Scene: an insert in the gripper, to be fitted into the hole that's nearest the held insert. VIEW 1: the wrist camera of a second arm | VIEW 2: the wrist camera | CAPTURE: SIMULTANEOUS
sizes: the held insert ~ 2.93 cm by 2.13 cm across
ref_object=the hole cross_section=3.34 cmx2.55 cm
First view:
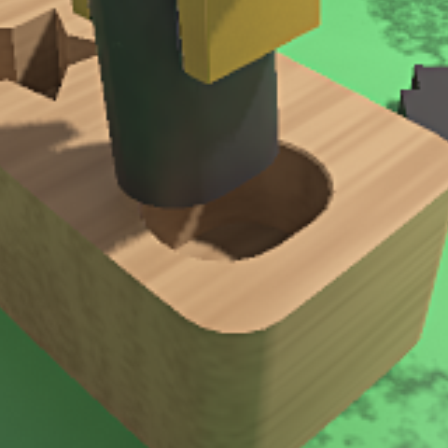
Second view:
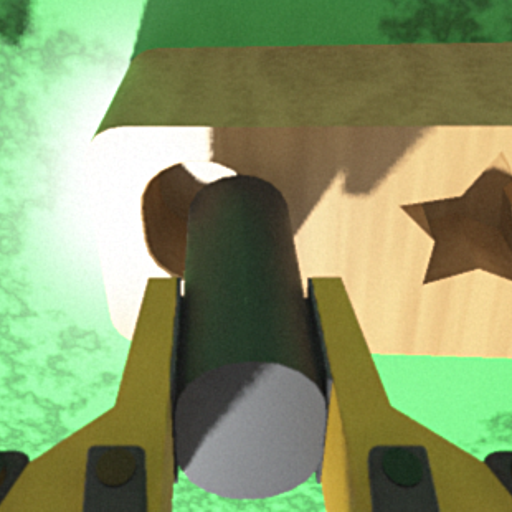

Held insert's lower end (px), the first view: (198, 157)
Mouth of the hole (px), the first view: (237, 193)
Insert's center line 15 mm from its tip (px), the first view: (191, 81)
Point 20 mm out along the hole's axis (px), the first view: (242, 92)
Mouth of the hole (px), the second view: (200, 226)
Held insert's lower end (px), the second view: (238, 233)
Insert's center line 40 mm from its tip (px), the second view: (247, 388)
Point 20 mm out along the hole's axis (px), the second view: (189, 292)
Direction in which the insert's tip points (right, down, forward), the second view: [0.00, -0.43, 0.90]
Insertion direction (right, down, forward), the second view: [0.08, -0.47, 0.88]
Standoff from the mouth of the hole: 3.2 mm
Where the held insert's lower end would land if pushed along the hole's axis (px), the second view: (239, 223)
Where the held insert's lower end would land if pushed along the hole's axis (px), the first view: (198, 172)
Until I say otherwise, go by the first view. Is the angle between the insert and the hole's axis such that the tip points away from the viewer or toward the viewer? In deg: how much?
Toward, 2°
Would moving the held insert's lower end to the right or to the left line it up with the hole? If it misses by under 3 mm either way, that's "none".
Right
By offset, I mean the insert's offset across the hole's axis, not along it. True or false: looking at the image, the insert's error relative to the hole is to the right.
False
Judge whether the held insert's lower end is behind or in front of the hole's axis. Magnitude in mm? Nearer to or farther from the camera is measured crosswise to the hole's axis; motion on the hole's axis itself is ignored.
Behind, 5.3 mm
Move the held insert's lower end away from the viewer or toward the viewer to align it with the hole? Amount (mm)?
Toward, 5.3 mm
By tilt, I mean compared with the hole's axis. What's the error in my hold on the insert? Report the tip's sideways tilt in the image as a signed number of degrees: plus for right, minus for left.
5°
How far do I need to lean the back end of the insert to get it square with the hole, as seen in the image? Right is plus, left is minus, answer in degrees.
5°
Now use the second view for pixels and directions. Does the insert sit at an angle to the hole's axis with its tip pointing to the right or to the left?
Left
